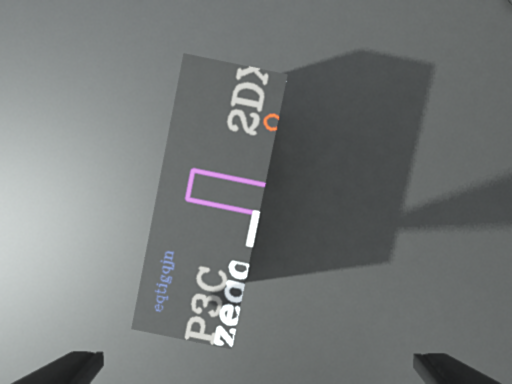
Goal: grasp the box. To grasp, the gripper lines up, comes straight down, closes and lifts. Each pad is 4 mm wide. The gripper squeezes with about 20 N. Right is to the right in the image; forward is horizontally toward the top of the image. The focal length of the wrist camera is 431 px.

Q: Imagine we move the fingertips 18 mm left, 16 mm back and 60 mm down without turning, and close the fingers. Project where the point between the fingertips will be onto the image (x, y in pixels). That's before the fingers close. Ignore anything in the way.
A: (213, 332)

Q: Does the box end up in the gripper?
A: No

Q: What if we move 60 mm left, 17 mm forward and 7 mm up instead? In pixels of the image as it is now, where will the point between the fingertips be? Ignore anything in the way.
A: (20, 303)

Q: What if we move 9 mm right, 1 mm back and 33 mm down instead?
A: (283, 318)
